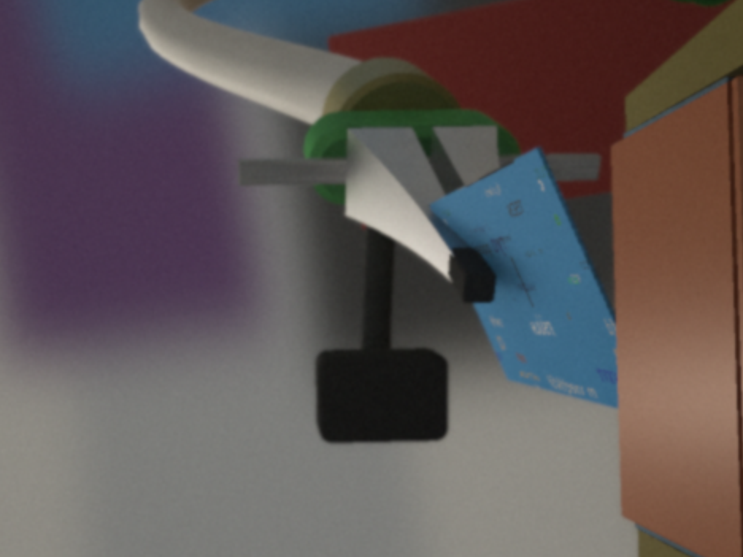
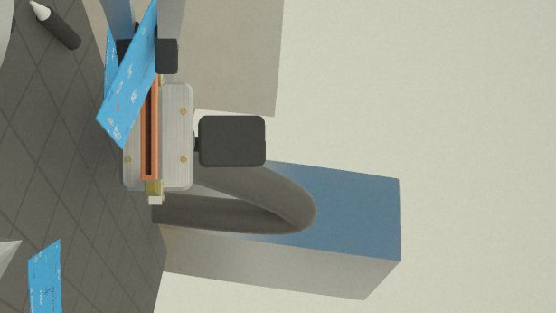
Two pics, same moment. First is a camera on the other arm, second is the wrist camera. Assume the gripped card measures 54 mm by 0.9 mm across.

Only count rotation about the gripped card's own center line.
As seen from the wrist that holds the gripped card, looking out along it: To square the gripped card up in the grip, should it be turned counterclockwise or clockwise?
counterclockwise
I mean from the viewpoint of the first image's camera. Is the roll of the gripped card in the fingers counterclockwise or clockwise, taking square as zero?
counterclockwise
